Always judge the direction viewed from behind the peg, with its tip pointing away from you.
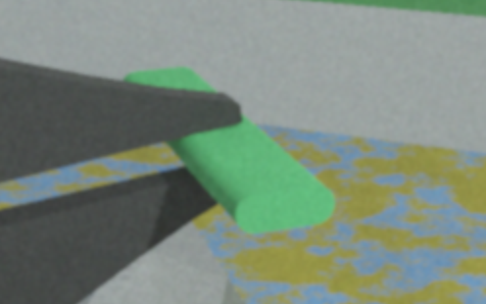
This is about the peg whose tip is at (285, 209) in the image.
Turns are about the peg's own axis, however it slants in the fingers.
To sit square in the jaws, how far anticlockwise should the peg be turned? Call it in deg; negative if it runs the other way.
-7
